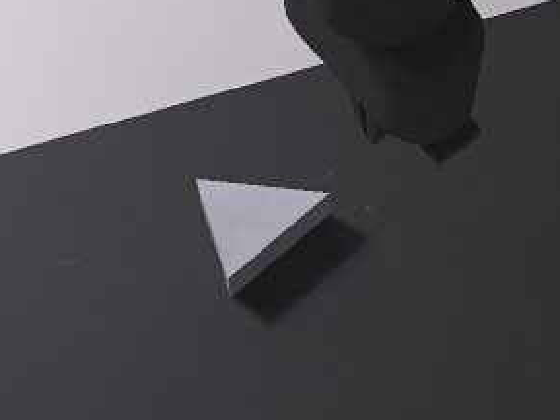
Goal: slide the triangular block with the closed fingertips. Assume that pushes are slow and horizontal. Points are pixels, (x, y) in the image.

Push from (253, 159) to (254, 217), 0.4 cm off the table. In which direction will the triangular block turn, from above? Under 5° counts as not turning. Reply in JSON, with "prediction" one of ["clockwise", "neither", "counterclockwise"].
{"prediction": "neither"}
